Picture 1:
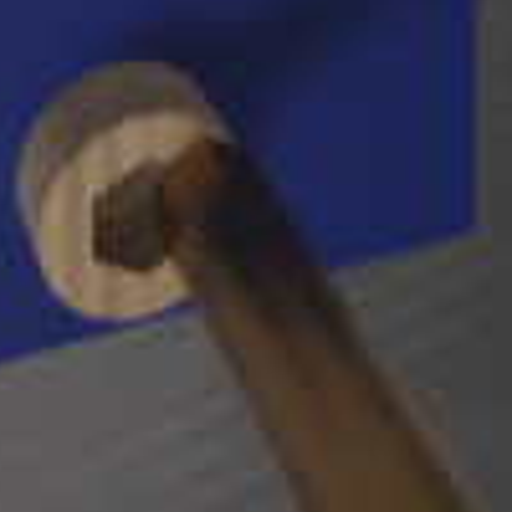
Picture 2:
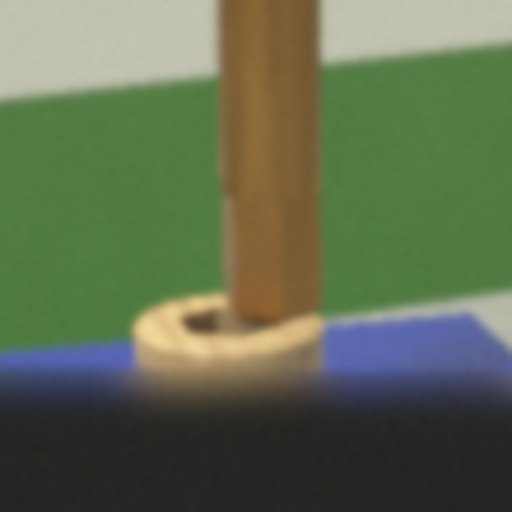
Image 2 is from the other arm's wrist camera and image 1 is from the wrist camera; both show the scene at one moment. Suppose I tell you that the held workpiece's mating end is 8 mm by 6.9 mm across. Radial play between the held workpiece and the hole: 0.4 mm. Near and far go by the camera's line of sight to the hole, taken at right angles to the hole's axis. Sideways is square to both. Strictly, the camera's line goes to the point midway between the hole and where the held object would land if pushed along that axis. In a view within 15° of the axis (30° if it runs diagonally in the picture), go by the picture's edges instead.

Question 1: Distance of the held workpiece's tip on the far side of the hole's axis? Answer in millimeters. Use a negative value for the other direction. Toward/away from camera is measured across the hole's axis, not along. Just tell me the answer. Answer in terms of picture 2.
2.2

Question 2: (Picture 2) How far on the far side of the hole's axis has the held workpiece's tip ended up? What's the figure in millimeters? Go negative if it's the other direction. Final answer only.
2.2
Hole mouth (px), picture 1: [146, 216]
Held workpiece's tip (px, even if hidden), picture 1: [200, 186]
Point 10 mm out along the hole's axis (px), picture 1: [177, 278]
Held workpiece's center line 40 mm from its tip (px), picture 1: [365, 475]
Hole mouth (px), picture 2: [229, 321]
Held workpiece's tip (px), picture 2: [272, 310]
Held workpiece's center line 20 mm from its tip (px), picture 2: [269, 61]
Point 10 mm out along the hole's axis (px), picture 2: [226, 198]
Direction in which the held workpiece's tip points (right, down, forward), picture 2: [0.01, 0.91, 0.41]
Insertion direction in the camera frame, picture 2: [0.01, 0.91, 0.41]
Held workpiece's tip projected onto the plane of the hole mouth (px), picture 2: [272, 312]
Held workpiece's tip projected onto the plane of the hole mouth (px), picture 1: [200, 185]

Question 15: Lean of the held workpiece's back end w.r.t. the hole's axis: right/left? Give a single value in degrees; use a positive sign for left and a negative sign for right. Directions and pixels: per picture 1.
0

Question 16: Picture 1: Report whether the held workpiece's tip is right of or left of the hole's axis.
Right

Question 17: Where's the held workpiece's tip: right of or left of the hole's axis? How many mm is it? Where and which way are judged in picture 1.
Right, 4.1 mm
